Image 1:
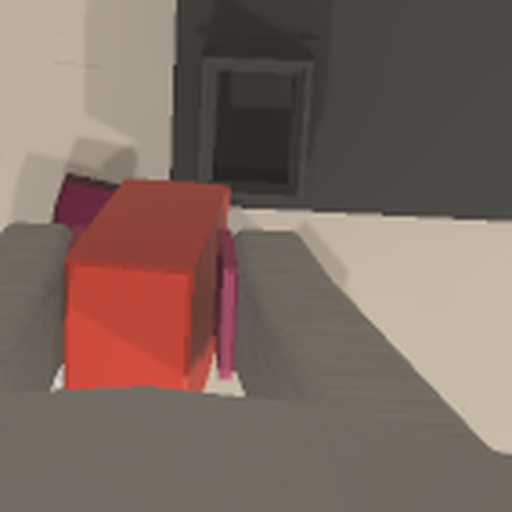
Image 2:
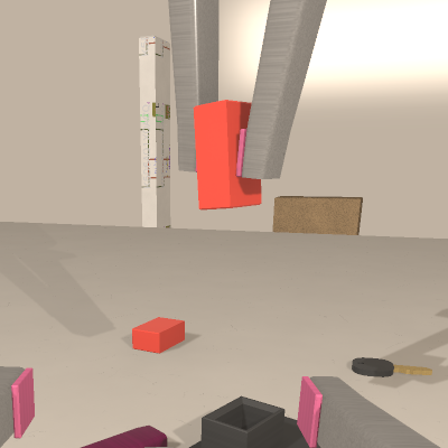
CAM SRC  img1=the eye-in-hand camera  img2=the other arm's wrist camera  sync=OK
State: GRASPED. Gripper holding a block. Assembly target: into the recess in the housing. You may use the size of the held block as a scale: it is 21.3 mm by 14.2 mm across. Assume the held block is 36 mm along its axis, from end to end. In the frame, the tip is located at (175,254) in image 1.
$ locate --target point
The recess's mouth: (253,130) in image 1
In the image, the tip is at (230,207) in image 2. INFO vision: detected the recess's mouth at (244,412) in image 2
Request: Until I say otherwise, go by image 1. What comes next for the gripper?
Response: Swing the block's back end 5.1 degrees right, pivoting on its tip. Shift the block 10.4 mm right. Then guide it straight in.
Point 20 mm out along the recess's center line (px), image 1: (252,153)
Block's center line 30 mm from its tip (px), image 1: (134,336)
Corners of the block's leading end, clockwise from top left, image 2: (201,210), (231,206), (259,204), (230,208)
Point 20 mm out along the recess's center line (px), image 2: (246,368)
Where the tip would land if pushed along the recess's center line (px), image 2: (223,406)
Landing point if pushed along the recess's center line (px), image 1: (202,126)

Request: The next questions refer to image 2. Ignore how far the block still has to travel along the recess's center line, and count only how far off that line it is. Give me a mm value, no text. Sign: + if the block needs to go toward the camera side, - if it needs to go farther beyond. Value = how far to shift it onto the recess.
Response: 5.9

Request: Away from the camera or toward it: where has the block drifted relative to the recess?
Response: Away from it
